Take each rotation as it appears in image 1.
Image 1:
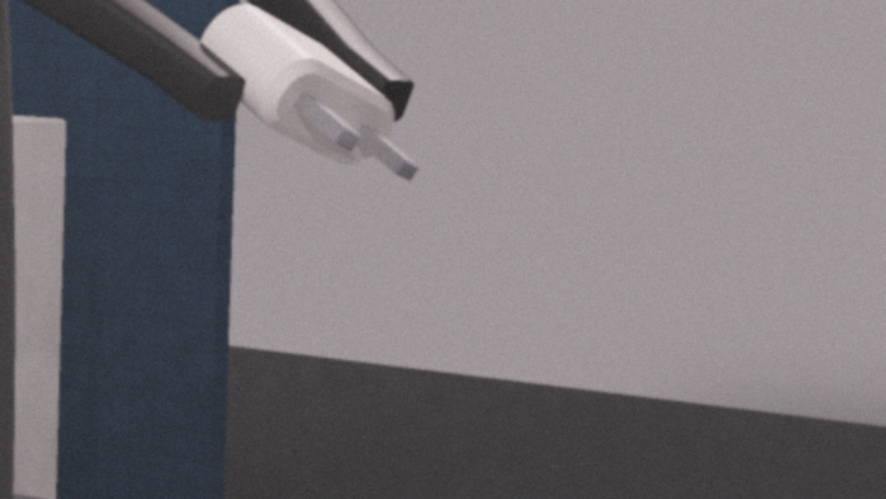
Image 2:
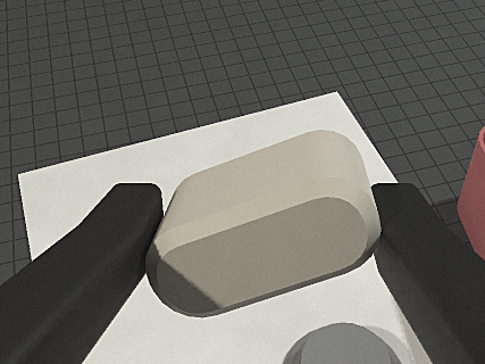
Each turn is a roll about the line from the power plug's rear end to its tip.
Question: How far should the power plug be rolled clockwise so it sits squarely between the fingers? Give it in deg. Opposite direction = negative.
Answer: -21.1
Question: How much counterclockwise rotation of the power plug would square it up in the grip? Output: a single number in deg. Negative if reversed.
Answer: 21.1
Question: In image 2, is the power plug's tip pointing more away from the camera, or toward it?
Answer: away
